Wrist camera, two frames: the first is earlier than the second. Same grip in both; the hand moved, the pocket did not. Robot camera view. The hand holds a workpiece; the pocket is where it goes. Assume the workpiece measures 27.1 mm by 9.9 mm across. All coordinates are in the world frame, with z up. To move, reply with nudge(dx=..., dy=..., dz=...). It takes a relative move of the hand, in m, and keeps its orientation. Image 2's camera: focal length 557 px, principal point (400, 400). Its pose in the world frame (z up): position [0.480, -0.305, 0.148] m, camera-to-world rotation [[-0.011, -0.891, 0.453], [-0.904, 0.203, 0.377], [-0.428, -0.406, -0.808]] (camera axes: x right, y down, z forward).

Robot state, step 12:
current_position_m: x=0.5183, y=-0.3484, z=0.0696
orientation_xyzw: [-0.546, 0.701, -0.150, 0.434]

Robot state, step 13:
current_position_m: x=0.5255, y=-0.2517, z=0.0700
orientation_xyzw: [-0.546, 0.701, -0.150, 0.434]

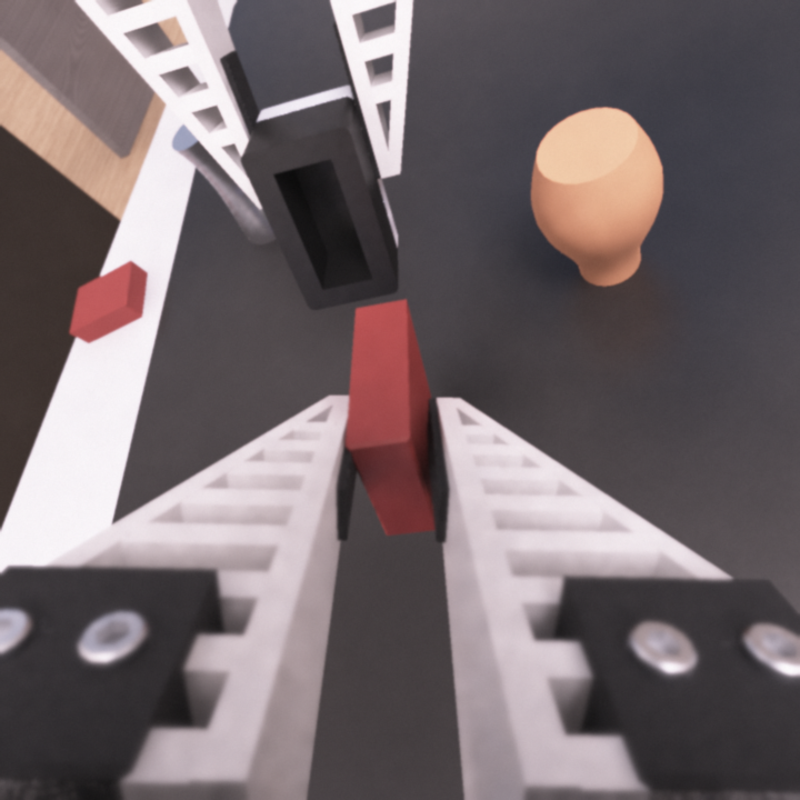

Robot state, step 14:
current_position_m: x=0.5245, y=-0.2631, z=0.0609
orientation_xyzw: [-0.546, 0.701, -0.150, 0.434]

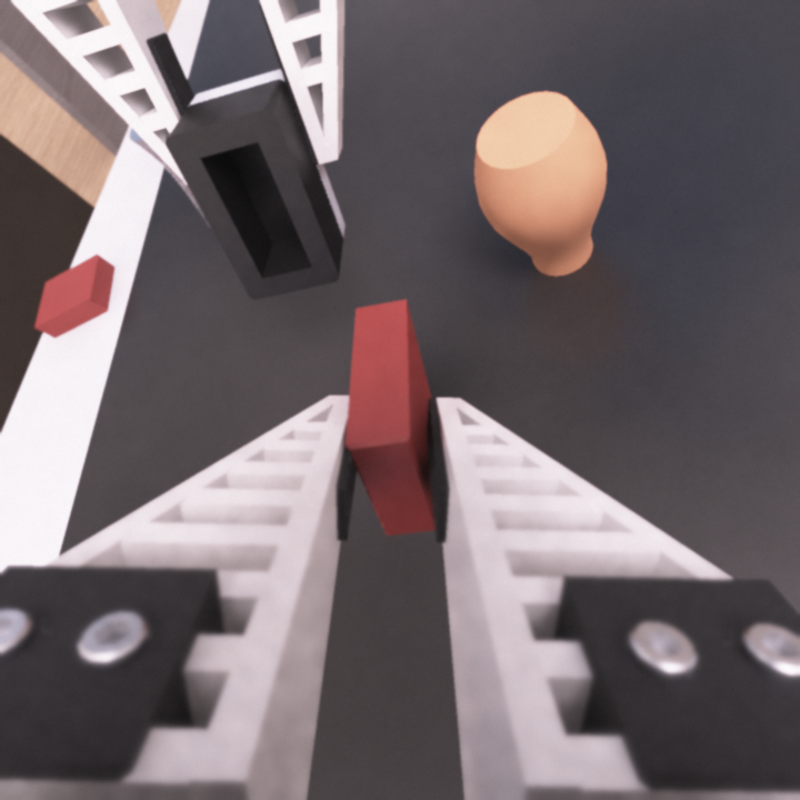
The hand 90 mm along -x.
nudge(dx=-0.0900, dy=0.0000, dz=0.0000)
